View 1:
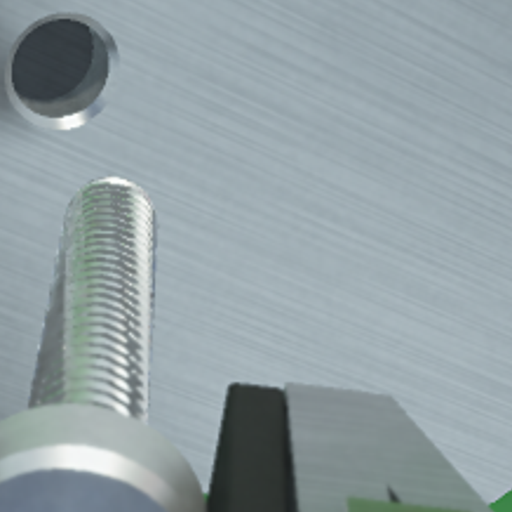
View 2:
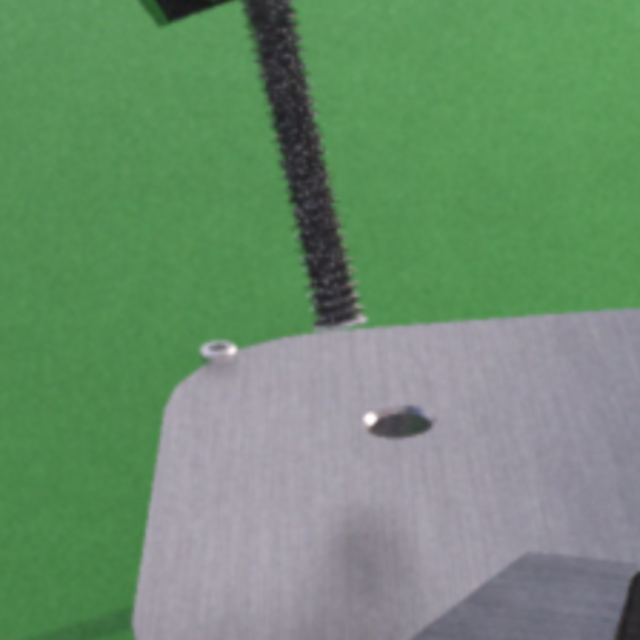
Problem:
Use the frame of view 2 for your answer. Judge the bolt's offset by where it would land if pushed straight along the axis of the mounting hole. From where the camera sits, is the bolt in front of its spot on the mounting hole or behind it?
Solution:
in front
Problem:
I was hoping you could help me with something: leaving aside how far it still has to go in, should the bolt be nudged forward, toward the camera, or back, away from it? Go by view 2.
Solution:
back
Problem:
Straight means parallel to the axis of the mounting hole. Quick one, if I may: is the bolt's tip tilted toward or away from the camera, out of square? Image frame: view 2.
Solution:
Toward
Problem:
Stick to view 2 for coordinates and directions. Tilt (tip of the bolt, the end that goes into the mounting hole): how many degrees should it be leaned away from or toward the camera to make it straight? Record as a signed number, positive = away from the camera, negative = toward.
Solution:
18°
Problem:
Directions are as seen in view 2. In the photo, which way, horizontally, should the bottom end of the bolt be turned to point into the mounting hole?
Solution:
Left
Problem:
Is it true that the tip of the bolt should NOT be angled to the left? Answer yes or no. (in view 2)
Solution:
no
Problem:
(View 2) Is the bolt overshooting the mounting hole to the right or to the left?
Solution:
left
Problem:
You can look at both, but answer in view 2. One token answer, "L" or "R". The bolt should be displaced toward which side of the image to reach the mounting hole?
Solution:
R
